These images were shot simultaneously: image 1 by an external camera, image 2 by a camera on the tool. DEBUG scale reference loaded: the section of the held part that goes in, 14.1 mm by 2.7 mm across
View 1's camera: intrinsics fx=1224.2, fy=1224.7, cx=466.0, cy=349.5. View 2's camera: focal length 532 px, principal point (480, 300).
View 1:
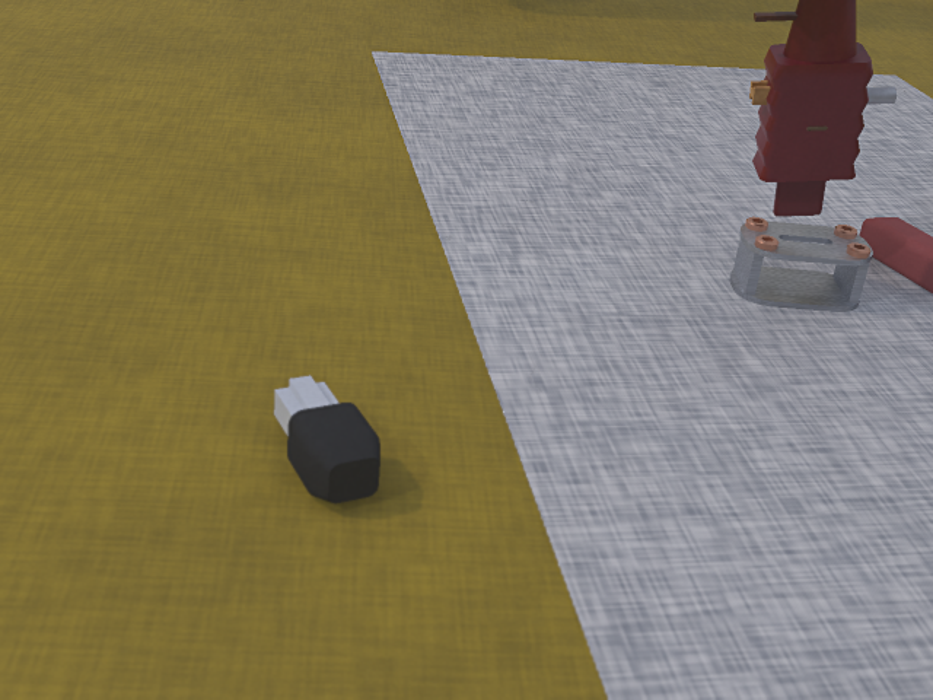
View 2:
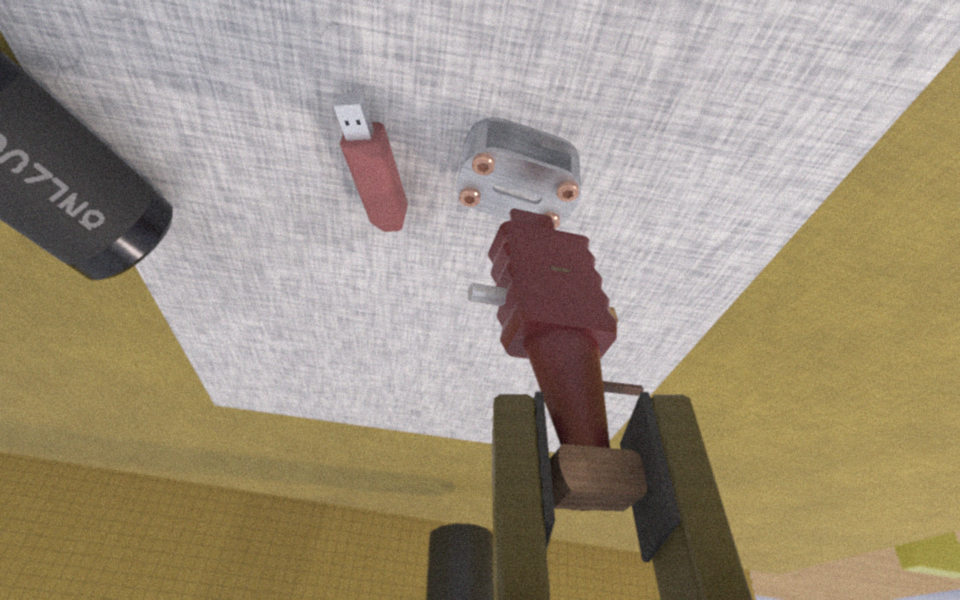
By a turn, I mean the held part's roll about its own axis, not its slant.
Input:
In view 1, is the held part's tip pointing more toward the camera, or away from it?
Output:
Away
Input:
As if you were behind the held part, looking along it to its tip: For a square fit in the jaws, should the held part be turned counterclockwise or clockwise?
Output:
Counterclockwise
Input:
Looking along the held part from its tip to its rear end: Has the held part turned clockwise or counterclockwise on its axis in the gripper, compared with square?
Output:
Counterclockwise
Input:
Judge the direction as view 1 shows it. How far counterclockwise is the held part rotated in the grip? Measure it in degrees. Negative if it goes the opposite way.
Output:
-18
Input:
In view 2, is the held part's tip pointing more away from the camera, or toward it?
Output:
Away
